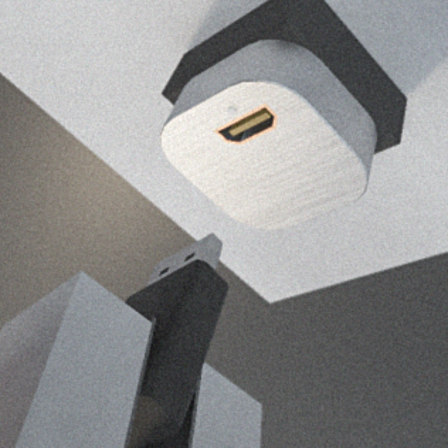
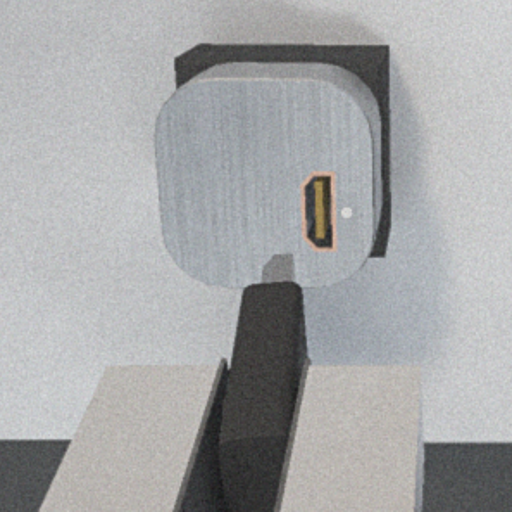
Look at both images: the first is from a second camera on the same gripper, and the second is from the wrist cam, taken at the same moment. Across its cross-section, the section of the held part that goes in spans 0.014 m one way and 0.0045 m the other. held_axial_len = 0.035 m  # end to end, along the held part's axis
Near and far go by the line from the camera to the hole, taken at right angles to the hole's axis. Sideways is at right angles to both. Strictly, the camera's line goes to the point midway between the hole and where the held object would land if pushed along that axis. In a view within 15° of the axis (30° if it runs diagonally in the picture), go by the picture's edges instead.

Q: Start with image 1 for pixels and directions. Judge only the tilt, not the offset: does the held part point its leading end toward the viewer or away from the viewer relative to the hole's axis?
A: Away

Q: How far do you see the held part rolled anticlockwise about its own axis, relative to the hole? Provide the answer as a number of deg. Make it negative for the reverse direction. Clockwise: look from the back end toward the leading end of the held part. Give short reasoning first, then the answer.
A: Across its leading end, its midline runs from (184, 247) to (201, 264)
Matched to the hole, that would run from (184, 247) to (200, 264)
So it's rolled about 1° anticlockwise
=> 1

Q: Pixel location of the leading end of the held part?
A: (192, 256)

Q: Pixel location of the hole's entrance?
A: (248, 127)

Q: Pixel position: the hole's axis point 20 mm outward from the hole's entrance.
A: (219, 197)

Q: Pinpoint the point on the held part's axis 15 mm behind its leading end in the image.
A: (165, 319)

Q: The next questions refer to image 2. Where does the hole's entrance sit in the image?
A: (318, 211)

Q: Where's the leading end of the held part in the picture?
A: (281, 292)

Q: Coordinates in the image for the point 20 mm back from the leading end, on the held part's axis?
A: (271, 395)

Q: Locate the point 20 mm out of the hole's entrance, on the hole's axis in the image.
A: (298, 257)

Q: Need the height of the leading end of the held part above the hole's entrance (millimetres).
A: 33.7

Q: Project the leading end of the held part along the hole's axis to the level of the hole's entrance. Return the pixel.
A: (318, 207)

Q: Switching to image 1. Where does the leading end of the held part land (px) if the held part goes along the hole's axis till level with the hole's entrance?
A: (245, 128)
